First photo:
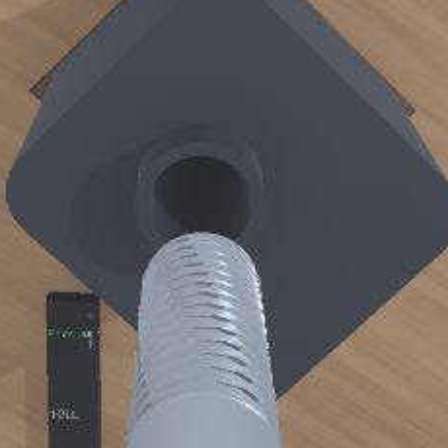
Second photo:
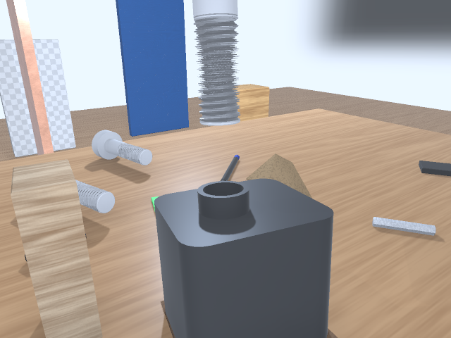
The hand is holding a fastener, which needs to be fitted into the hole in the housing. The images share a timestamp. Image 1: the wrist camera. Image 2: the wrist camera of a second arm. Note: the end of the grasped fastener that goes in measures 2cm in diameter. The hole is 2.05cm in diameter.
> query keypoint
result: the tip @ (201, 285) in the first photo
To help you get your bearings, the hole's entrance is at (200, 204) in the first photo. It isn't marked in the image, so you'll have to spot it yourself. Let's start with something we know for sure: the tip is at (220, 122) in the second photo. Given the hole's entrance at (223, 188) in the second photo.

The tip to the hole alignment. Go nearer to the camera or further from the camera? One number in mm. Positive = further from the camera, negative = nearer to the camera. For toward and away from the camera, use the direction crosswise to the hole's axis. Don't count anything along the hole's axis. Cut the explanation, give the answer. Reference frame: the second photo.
0.1
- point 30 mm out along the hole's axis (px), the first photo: (201, 276)
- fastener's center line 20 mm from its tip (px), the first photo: (202, 350)
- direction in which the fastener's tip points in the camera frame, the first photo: [-0.02, -0.20, 0.98]
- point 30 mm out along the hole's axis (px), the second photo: (220, 129)
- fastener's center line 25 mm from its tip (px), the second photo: (217, 67)
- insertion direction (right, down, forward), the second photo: [0.04, 0.96, 0.28]
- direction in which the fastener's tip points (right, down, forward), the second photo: [0.04, 0.96, 0.28]
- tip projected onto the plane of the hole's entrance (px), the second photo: (223, 188)
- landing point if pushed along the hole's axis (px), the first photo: (200, 204)
